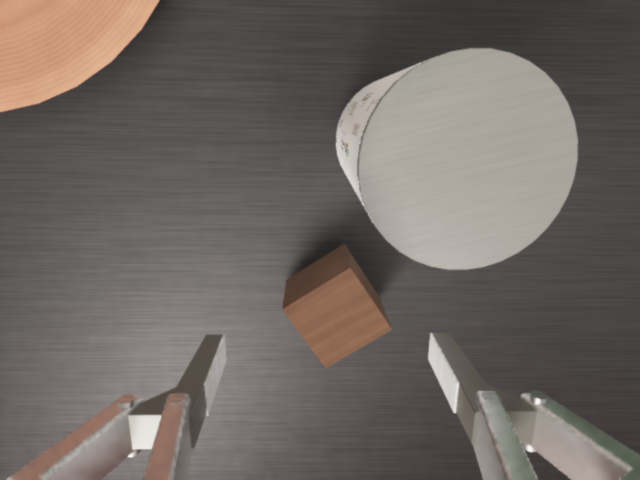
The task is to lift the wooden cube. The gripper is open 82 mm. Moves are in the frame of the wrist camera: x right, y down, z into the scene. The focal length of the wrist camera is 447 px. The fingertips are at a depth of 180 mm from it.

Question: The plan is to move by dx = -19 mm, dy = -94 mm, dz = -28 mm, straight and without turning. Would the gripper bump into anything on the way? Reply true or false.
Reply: true

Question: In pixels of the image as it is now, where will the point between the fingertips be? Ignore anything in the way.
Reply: [274, 91]

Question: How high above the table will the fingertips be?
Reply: 96 mm

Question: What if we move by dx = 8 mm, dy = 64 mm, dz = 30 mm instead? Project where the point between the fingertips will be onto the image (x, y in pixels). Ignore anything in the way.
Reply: [343, 468]

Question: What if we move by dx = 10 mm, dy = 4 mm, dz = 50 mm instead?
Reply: [346, 330]

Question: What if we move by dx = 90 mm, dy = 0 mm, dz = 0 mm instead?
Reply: [551, 346]

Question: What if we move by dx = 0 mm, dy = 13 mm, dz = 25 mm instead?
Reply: [327, 363]

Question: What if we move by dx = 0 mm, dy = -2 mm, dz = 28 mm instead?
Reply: [327, 328]

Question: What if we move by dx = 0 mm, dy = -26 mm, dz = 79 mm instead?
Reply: [325, 268]

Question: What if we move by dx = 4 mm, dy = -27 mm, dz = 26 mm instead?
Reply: [335, 275]

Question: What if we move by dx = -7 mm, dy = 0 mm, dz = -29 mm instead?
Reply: [309, 368]
